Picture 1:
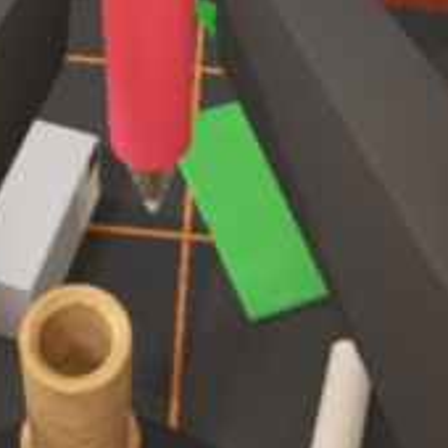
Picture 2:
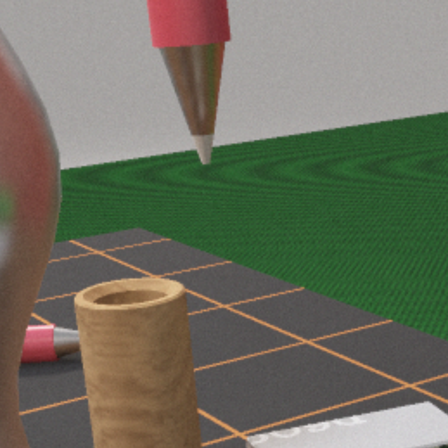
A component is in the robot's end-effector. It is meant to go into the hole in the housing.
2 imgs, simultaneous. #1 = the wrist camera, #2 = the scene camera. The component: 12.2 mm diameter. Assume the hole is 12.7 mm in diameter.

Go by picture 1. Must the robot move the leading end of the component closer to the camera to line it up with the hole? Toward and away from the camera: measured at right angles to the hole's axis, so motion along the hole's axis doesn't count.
yes
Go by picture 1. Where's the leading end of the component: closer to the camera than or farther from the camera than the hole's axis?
farther
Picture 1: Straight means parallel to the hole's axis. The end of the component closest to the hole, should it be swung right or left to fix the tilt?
It should be swung left.
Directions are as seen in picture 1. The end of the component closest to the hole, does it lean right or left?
It leans right.
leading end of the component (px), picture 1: (153, 209)
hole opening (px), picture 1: (75, 334)
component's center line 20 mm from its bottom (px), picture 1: (151, 129)
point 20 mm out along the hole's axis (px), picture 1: (72, 267)
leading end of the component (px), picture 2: (206, 163)
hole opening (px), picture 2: (129, 291)
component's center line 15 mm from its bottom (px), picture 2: (194, 66)
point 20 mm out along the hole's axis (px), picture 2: (115, 173)
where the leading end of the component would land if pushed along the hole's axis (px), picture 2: (218, 292)
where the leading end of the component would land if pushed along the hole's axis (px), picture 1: (149, 282)
